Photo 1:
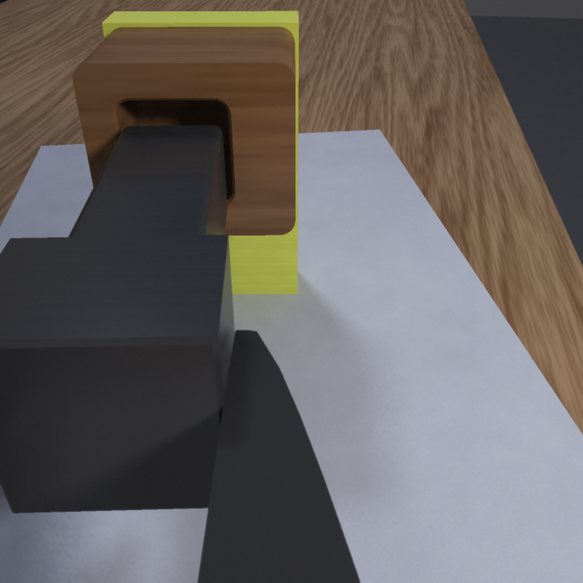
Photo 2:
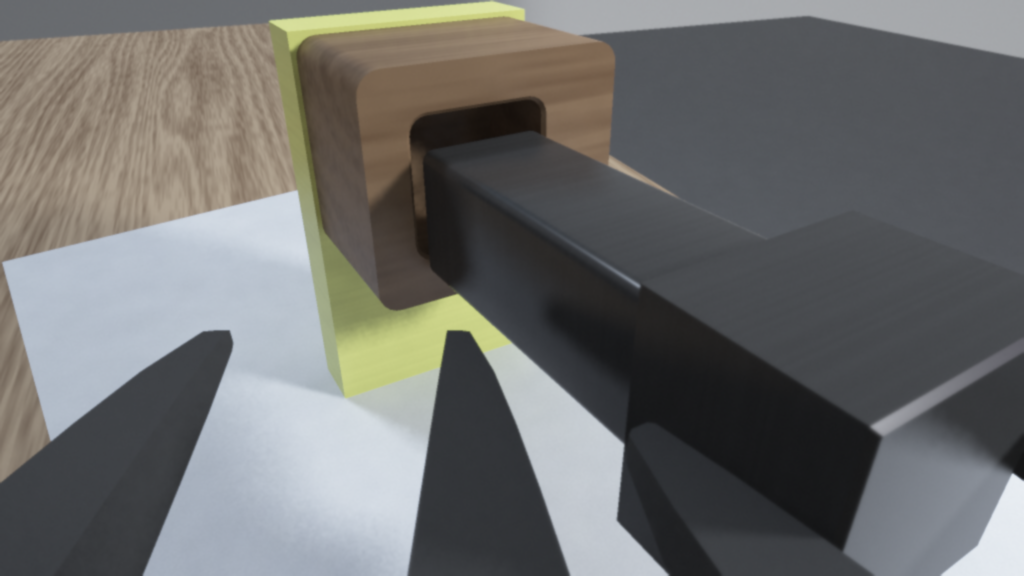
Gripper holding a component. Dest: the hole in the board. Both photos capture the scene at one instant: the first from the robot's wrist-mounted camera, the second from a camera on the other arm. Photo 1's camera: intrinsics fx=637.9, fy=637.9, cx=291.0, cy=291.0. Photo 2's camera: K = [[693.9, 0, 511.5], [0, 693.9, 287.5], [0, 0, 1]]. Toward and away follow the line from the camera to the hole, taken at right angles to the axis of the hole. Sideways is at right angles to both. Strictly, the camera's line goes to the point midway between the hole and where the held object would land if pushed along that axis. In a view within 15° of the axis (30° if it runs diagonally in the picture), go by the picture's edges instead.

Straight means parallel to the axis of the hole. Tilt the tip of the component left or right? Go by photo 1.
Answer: Right

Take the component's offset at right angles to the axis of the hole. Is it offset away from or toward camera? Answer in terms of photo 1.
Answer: Away

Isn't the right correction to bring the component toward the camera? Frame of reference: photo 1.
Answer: Yes

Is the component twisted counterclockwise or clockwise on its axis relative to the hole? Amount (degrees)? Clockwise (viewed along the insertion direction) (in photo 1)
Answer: 0°
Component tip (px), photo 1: [176, 172]
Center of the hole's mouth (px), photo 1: [176, 154]
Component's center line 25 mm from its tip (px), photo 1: [167, 206]
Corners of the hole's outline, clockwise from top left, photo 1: [113, 101], [227, 101], [233, 203], [130, 203]
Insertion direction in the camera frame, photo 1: [0.00, -0.57, 0.82]
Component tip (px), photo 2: [484, 202]
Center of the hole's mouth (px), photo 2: [481, 179]
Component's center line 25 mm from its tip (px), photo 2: [538, 238]
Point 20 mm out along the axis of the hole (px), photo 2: [521, 206]
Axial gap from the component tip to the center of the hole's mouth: 1.6 mm
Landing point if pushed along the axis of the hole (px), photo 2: [481, 200]
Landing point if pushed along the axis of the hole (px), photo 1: [177, 170]
